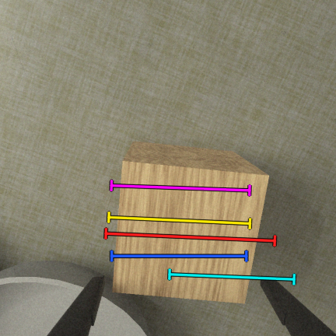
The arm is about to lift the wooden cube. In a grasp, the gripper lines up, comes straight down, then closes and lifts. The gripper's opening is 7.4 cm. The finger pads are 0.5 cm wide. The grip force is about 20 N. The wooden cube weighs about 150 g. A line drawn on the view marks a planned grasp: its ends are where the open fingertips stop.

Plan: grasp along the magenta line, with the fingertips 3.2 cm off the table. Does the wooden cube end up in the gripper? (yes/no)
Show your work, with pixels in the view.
Open fingertips: (111, 185) and (249, 190)
Way in: clear.
The fingers overlap it by 3.1 cm from their tips.
Width at the pads: 6.2 cm
Once gripped, the pads press on it head-on.
Weight: about 150 g
Center of mass: (181, 211), 1.3 cm horizontally from the middle of where it's gripped
The pads can hold that.
Answer: yes
